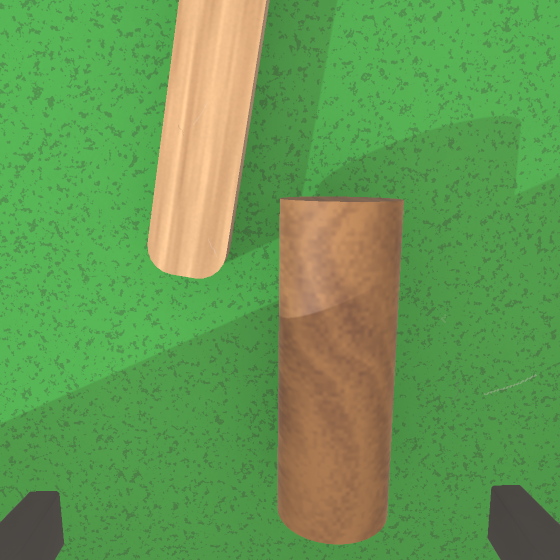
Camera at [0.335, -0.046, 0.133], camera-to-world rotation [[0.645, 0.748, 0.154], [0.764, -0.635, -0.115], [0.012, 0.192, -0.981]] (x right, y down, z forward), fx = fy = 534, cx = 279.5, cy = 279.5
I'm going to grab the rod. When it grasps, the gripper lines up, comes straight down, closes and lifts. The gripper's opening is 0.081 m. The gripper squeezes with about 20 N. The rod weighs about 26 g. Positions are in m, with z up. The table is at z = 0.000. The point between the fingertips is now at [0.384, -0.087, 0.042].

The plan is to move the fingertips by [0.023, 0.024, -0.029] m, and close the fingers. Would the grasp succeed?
Yes.
